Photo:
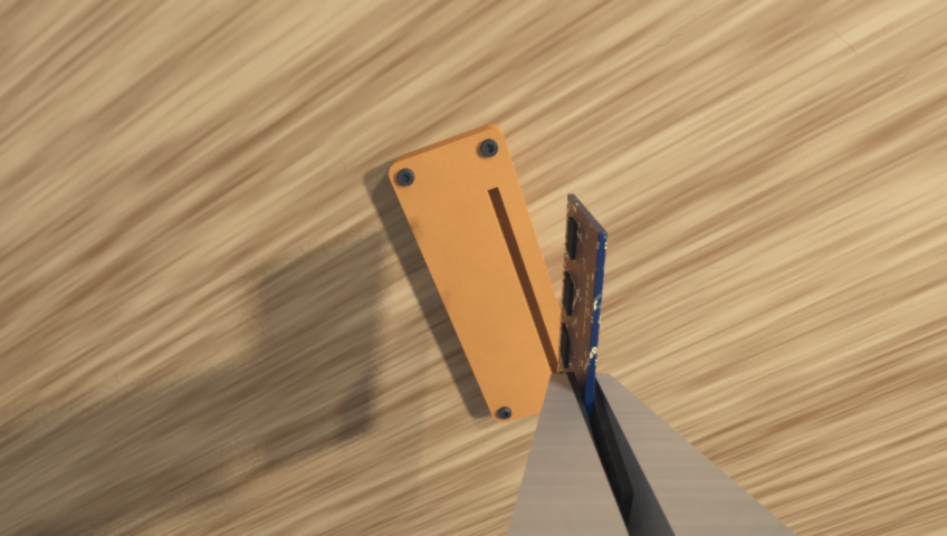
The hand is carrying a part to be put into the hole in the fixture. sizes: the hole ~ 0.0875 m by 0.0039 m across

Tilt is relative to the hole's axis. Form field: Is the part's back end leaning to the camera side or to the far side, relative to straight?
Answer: The back end leans 8.1° to the camera side.

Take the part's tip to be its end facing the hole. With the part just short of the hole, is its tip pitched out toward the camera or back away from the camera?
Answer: Back away from the camera

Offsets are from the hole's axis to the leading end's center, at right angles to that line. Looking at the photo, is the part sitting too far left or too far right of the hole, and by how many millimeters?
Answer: Too far right, 7 mm

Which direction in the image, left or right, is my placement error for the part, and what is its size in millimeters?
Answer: Right, 7 mm

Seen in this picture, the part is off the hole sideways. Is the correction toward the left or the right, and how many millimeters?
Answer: Toward the left, 7 mm

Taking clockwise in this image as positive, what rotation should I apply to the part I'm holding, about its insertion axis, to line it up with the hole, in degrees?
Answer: -19.4°

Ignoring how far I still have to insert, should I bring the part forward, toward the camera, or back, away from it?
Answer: I should bring it back.
